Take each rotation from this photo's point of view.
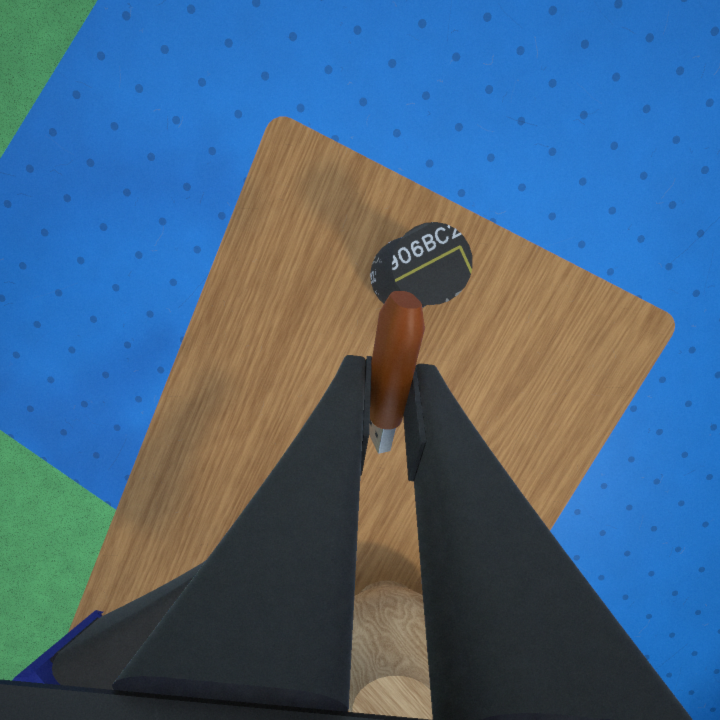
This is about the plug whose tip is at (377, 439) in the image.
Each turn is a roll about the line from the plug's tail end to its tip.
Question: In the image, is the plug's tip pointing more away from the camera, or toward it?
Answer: away
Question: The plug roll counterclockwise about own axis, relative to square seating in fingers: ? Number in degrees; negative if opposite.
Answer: 23
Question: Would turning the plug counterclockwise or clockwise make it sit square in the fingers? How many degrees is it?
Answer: 23 degrees clockwise
